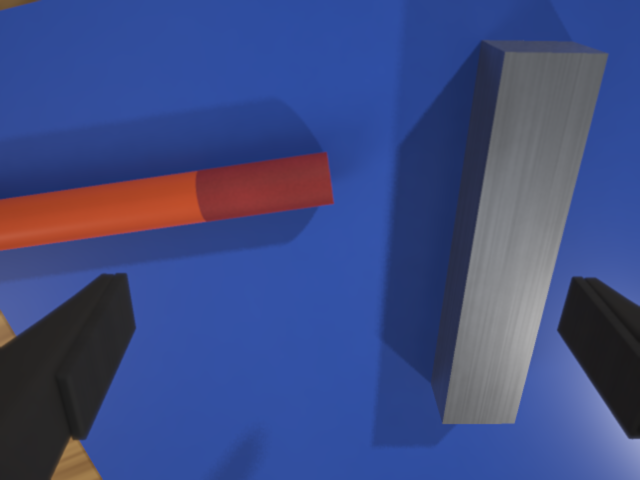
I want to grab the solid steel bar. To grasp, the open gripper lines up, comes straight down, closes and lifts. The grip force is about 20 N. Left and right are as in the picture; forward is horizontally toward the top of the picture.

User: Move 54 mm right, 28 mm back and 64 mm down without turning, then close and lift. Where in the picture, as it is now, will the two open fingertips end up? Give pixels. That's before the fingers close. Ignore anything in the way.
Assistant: (361, 260) and (625, 262)

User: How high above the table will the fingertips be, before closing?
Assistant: 8 mm

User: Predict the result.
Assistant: It's held firmly, and lifts cleanly.
